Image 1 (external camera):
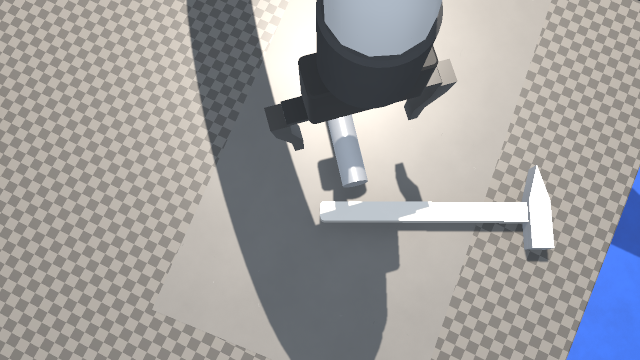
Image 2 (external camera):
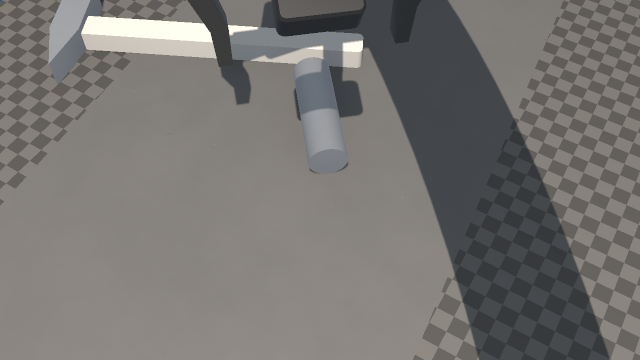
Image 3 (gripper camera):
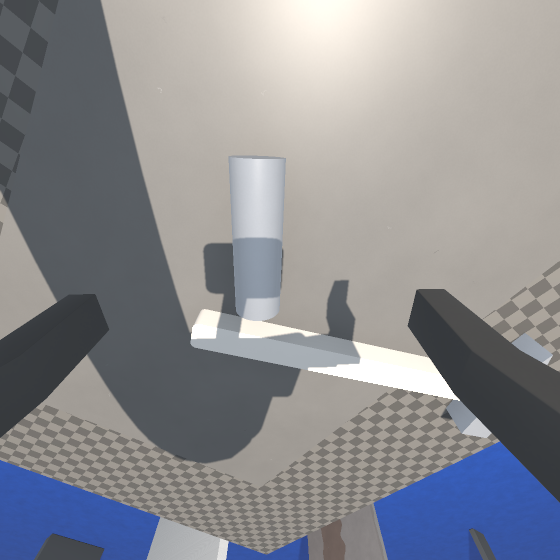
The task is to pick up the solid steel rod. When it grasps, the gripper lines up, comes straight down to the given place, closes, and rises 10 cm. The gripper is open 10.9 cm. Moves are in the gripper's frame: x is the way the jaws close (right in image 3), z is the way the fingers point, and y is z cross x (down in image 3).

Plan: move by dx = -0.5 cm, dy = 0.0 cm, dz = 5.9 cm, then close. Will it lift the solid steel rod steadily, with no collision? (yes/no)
no

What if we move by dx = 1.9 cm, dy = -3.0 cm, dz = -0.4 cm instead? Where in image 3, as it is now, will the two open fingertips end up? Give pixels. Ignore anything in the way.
(126, 234) and (509, 227)

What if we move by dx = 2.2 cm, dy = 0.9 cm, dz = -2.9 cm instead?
(130, 400) and (534, 396)

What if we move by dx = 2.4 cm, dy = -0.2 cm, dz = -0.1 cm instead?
(167, 307) and (484, 303)

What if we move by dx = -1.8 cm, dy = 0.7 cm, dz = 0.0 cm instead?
(61, 329) and (358, 325)
